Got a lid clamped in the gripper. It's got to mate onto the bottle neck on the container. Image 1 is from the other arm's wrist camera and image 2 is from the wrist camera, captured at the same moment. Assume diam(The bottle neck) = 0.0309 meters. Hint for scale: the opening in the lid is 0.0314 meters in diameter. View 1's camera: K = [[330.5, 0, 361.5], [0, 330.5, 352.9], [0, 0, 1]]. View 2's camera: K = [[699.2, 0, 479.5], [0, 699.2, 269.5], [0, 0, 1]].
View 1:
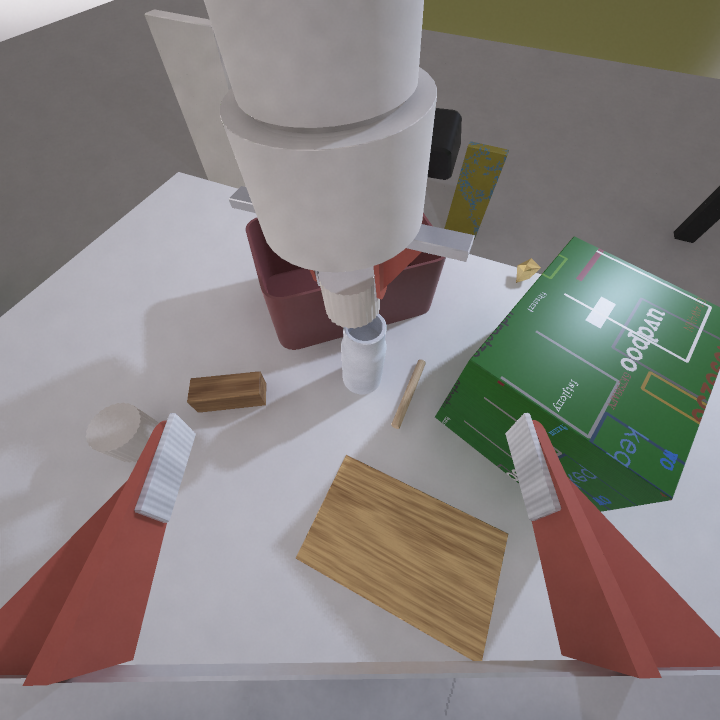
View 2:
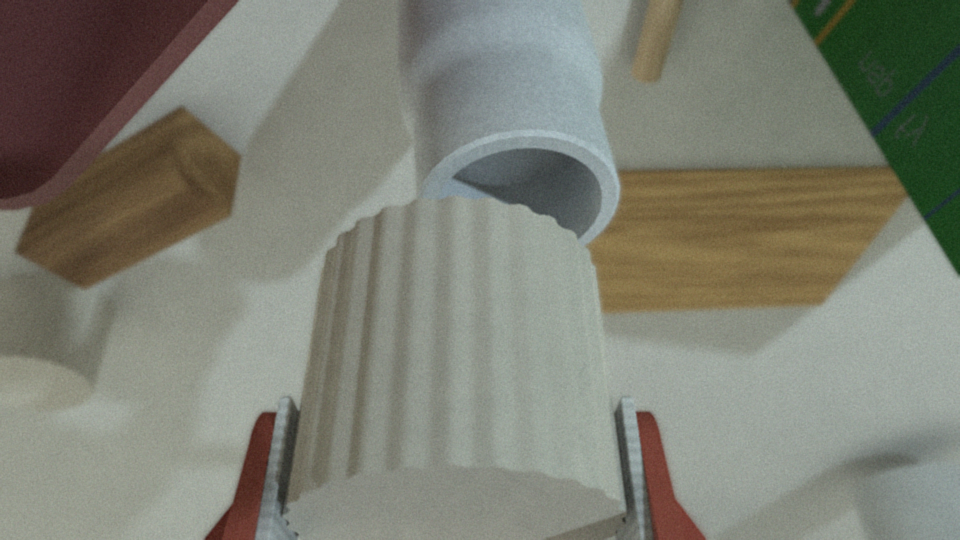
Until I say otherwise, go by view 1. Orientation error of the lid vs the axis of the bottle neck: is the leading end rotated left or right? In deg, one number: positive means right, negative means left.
4.4
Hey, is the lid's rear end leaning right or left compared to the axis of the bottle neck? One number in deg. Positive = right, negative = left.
-4.4
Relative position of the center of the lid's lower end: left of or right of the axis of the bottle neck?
Left
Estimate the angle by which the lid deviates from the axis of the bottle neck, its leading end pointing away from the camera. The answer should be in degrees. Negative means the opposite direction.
-0.5
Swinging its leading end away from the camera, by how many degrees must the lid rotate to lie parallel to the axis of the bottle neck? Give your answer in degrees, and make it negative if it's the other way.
0.5
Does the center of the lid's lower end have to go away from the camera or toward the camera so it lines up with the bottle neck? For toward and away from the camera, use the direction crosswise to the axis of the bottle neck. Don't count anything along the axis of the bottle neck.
Toward
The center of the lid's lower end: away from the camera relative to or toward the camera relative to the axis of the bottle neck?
Away
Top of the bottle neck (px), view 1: (364, 325)
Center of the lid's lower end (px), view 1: (352, 306)
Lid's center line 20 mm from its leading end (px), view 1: (350, 285)
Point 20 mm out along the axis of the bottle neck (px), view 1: (365, 308)
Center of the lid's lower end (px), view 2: (459, 287)
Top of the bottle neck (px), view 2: (518, 210)
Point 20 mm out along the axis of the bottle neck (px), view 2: (536, 321)
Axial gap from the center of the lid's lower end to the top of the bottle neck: 0.015 m
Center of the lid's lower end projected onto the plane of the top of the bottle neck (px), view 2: (452, 206)
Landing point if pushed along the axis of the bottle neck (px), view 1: (352, 319)
